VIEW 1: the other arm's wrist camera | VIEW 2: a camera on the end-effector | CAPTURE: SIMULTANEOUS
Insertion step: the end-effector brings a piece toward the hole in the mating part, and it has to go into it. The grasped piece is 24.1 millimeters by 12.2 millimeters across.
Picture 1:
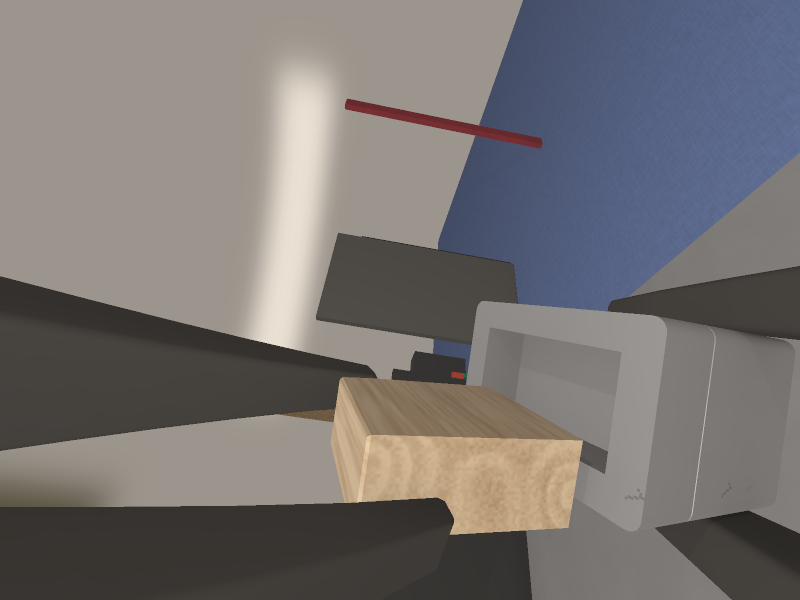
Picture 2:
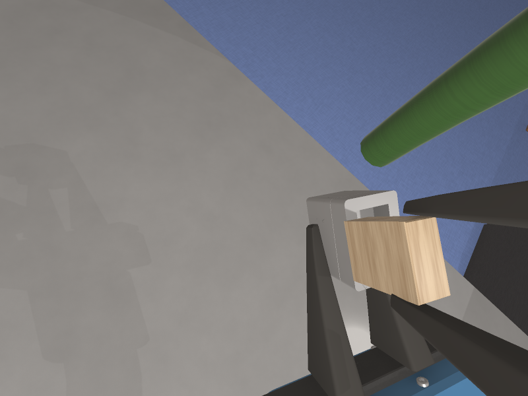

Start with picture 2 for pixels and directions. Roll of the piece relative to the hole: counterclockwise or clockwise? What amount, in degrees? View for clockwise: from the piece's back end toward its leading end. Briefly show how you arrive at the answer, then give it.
Across its leading end, its midline runs from [355, 218] to [365, 277]
Matched to the hole, that would run from [354, 219] to [366, 276]
So it's rolled about 2° clockwise
So: 2° clockwise
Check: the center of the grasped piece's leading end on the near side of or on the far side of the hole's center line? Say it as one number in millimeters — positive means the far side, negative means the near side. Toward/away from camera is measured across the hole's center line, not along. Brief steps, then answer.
Picture 2: leading end at [360, 247], hole at [376, 239]
Picture 1: leading end at [523, 444], hole at [535, 385]
Let g be the gap along the axis, d the offset away from picture 2's camera, and s the offset downward in picture 2
s ≈ 5.1 mm
In picture 2 it looks -5.1 mm out along the axis: 0.69 g + 0.73 d - 0.02 s = -5.1
In picture 1 it looks 2.0 mm out along the axis: 0.71 g - 0.44 d - 0.55 s = 2.0
Solving: g = 1.6 mm, d = -8.4 mm
So: -8.4
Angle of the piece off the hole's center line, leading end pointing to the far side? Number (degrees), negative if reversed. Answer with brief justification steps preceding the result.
Leading end at [360, 247]
30 mm back along its center line: [427, 259]
If it were straight, that would be at [430, 270]
The difference has a component of 4.5 px to the near side
At about 2.53 px/mm, that's 4.5 / 2.53 = 1.8 mm
Its back end leans asin(1.8 / 30) = 3° that way, so its leading end points to the far side
So: 3
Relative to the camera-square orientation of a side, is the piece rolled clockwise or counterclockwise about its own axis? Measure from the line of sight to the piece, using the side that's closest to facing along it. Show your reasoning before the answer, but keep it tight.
Across its leading end, its midline runs from [355, 218] to [365, 277]
Square to the camera, that would run from [363, 219] to [357, 277]
So it's rolled about 18° counterclockwise
So: counterclockwise
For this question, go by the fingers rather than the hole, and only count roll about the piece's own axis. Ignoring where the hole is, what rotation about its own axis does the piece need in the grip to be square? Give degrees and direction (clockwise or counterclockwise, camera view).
16° clockwise
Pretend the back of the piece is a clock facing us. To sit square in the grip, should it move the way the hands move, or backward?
It should move the way the hands move, 16°.
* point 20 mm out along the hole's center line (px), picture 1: [434, 379]
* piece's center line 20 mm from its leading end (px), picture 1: [411, 441]
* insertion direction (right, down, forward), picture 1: [0.91, 0.14, 0.40]
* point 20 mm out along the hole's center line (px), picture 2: [419, 250]
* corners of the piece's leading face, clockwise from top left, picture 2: [343, 221], [368, 216], [377, 274], [353, 280]
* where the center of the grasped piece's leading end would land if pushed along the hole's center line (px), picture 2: [358, 247]
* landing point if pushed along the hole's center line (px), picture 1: [531, 444]
